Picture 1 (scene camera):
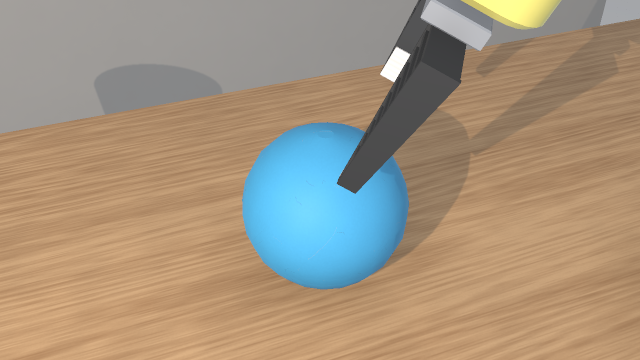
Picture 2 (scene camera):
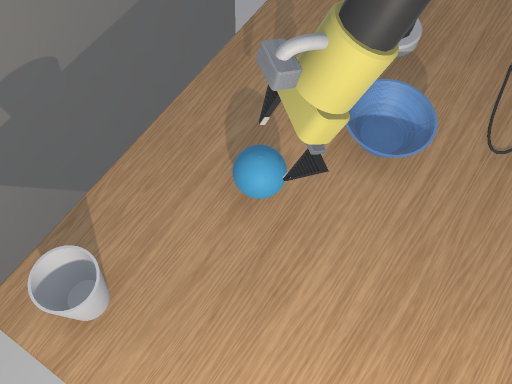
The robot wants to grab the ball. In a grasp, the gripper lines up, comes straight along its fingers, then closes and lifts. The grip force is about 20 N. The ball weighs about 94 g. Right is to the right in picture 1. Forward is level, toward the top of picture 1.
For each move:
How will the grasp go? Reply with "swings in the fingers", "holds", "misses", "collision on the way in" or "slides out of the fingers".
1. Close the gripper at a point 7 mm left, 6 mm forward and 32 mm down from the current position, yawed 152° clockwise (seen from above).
holds
